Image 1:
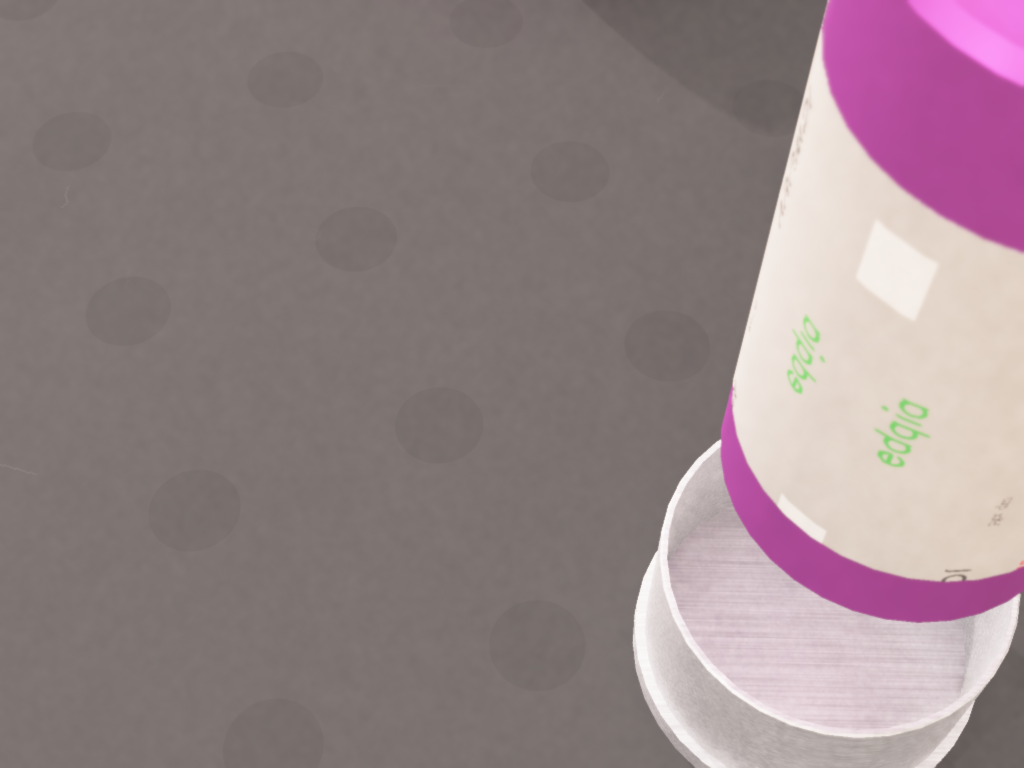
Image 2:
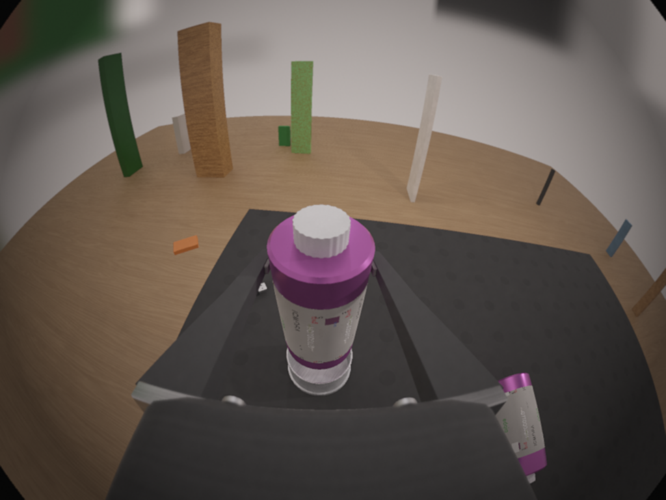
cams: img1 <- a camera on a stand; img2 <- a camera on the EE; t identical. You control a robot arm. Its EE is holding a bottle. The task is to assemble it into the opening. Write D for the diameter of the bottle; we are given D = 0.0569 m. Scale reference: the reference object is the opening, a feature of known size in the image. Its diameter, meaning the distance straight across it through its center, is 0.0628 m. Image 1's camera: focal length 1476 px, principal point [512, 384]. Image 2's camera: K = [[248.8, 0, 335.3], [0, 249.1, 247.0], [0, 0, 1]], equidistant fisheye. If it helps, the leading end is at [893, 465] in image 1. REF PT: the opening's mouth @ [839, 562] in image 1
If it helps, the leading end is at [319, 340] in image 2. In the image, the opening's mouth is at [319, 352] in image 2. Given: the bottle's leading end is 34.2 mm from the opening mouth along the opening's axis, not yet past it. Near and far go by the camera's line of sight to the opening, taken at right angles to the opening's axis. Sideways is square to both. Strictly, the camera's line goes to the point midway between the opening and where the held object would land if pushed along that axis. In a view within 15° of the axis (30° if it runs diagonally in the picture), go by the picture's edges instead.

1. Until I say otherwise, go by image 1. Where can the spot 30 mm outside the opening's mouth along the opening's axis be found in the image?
[874, 484]
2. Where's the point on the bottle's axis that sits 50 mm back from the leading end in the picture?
[977, 284]
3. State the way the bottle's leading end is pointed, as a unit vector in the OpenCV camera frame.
[-0.01, 0.53, 0.85]
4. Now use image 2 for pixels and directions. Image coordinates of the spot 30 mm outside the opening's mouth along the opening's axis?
[319, 339]
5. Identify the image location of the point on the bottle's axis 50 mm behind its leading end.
[319, 308]
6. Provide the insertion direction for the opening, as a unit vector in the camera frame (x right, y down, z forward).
[-0.06, 0.74, 0.67]
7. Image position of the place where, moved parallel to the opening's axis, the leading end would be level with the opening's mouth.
[319, 355]
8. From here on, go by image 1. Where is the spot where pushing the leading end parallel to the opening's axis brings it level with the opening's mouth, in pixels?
[851, 555]
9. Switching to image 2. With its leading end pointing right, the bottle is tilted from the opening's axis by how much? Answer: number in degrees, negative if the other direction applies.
0.0
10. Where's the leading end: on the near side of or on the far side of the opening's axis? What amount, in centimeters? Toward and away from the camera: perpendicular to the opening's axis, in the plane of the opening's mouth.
near side, 0.3 cm
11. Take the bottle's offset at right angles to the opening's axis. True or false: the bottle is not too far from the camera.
True
